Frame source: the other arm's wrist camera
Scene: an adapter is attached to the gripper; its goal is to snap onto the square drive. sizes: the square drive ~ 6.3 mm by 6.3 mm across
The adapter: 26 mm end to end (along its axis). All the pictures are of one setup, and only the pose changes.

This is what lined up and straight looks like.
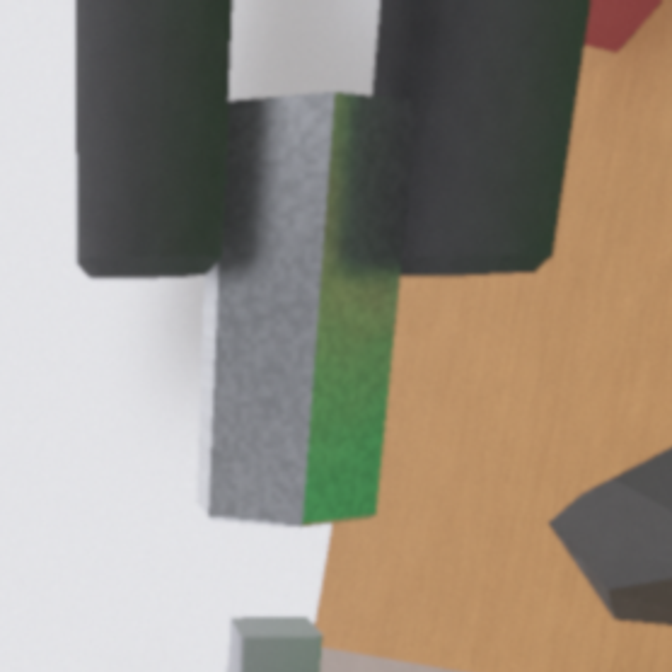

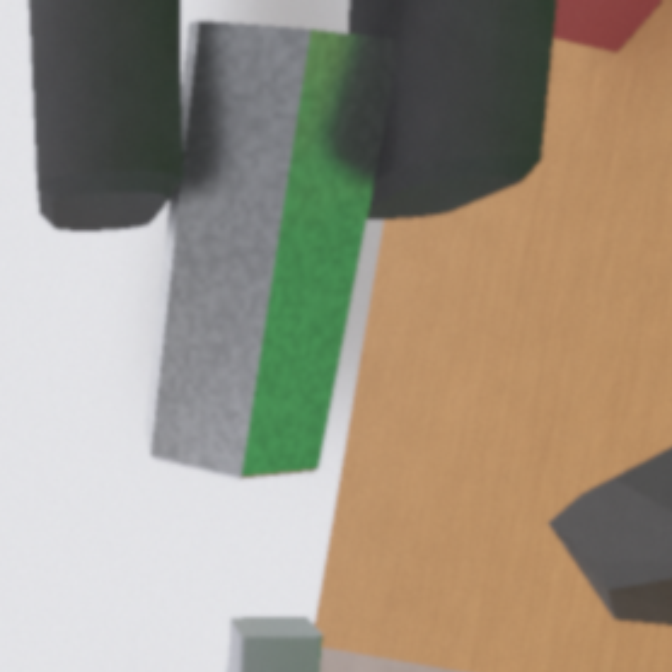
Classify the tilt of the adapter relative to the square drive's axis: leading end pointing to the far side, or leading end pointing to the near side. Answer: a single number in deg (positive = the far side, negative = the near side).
+8
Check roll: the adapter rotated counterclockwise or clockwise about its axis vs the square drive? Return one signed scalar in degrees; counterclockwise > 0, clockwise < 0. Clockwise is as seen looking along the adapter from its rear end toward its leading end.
-1
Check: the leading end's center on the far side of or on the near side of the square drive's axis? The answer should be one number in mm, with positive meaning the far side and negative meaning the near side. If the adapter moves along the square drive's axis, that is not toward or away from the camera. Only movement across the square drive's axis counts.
+0.4
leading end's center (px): (228, 452)

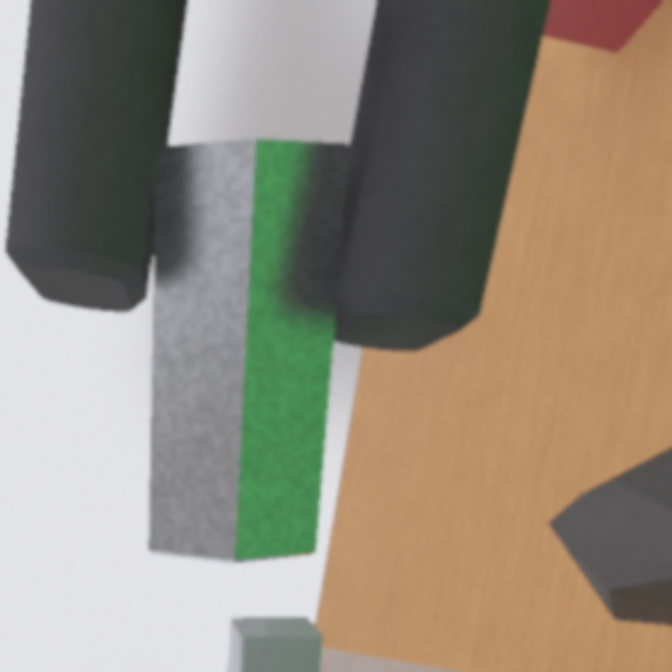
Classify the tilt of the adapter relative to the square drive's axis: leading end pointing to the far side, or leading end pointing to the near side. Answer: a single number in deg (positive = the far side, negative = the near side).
0
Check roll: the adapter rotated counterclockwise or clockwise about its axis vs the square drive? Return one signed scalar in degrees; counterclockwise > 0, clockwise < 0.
-6
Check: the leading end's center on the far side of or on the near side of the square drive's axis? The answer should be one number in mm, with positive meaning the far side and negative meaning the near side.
-0.9
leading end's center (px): (229, 545)

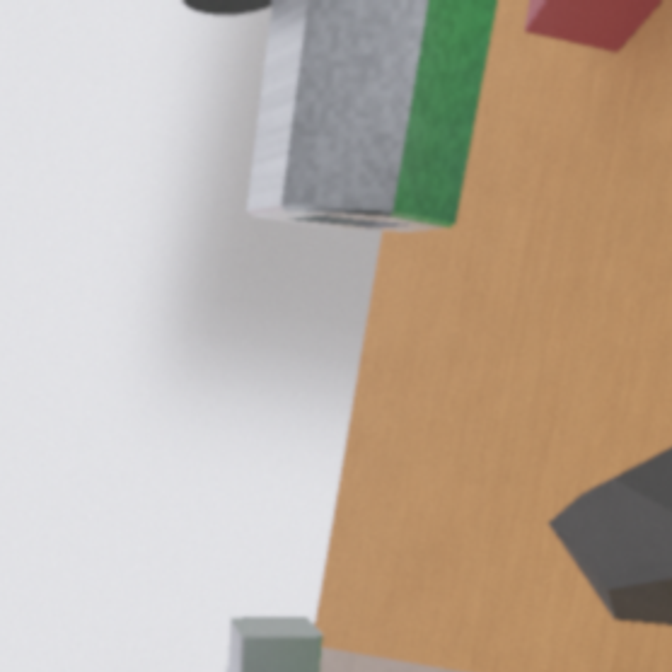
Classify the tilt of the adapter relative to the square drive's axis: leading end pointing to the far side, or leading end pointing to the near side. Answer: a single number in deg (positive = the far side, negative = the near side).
-1
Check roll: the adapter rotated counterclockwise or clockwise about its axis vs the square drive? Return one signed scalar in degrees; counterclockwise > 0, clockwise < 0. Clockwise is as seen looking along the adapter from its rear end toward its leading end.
+9
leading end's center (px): (348, 222)

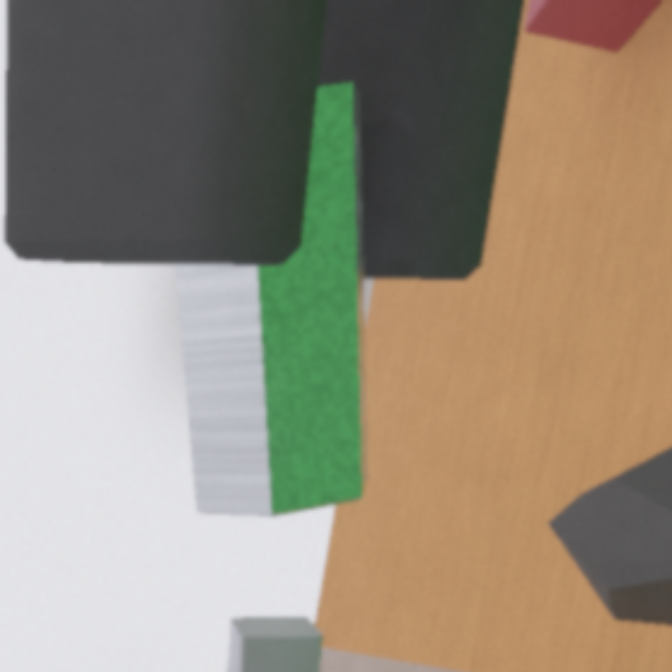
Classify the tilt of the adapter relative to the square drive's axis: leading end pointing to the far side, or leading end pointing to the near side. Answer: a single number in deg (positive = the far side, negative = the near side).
+2
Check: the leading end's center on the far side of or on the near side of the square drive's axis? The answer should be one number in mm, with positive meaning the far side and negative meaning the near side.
+2.3
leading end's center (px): (283, 498)

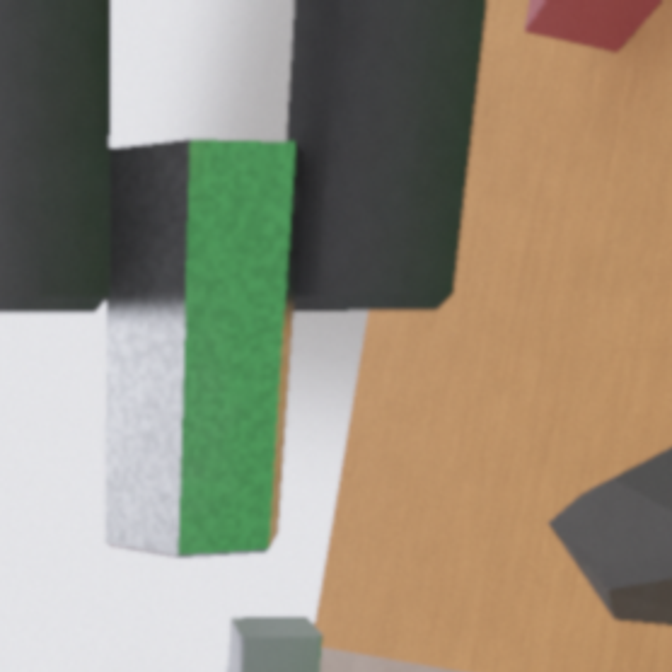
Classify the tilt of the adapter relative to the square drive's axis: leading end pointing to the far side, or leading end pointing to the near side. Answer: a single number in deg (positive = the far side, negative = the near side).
0
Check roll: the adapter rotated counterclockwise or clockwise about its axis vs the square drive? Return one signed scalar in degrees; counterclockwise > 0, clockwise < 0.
-16
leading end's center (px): (193, 541)

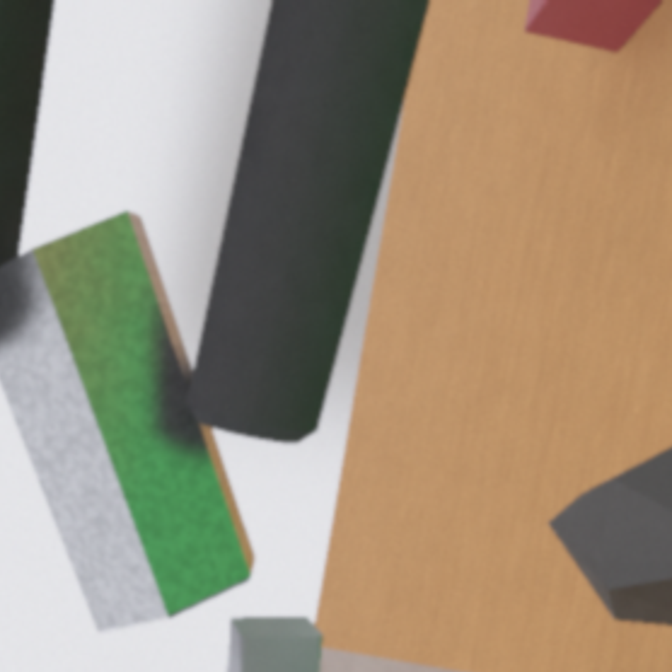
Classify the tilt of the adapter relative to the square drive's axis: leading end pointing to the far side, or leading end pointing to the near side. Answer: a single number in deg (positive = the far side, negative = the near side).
-1
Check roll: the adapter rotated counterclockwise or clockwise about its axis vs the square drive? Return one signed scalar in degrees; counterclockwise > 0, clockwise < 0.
-12
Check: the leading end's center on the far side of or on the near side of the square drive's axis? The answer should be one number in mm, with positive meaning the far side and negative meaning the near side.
-1.1
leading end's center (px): (178, 597)

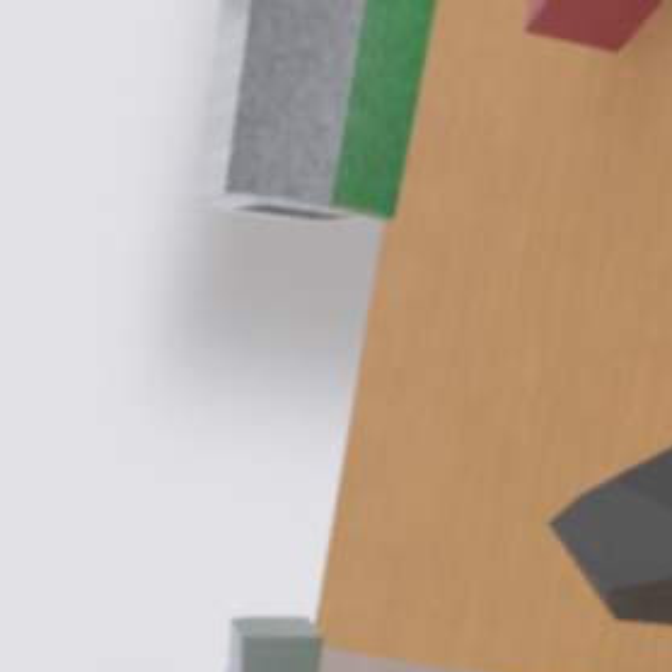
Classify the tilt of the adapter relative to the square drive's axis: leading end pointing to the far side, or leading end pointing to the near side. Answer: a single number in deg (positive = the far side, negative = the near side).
-1
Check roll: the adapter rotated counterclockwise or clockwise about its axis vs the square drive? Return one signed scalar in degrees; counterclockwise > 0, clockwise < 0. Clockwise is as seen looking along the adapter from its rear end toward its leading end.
+9
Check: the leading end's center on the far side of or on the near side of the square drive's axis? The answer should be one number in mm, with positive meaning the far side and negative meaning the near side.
+2.4
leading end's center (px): (292, 212)
